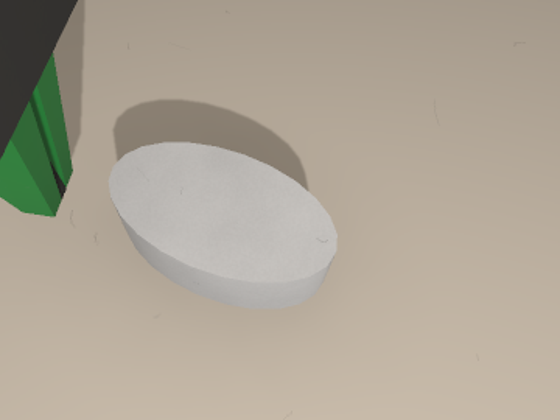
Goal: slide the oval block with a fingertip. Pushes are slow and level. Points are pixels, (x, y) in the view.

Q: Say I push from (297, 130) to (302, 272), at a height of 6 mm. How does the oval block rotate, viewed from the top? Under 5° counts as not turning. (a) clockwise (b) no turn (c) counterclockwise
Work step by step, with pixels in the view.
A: In the view, it goes mostly down.
The center of mass is at (220, 225). Projected to the push's height, it's at (221, 233).
The push's line passes right of the center of mass.
Pushing down, right of the center of mass, turns it clockwise.
Answer: a
